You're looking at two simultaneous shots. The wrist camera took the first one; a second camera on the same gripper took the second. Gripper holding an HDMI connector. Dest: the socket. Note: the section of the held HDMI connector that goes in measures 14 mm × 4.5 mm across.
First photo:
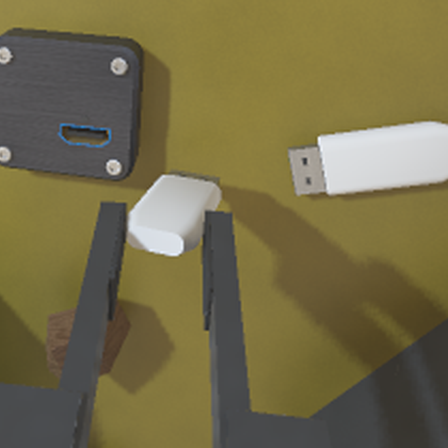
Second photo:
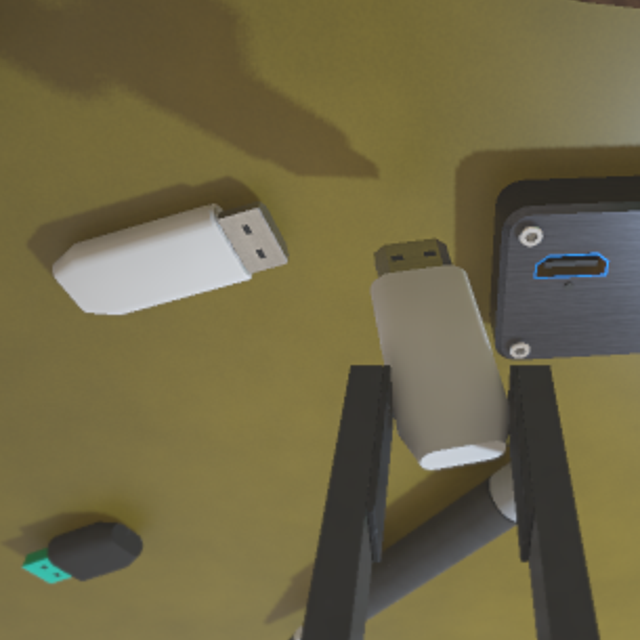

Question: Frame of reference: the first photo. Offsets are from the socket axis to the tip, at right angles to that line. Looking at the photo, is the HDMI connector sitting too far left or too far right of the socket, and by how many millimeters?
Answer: Too far right, 34.4 mm
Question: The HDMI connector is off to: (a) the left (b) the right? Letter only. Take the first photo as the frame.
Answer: b
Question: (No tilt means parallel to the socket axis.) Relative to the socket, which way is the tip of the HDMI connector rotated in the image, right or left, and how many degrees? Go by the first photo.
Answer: Right, 9.6 degrees
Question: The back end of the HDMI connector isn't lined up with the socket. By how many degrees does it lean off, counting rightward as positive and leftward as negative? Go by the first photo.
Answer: -9.6°
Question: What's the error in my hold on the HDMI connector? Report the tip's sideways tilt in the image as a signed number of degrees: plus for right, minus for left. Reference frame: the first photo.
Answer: 9.6°
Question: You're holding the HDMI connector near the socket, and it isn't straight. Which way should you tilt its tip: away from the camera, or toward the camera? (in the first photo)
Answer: toward
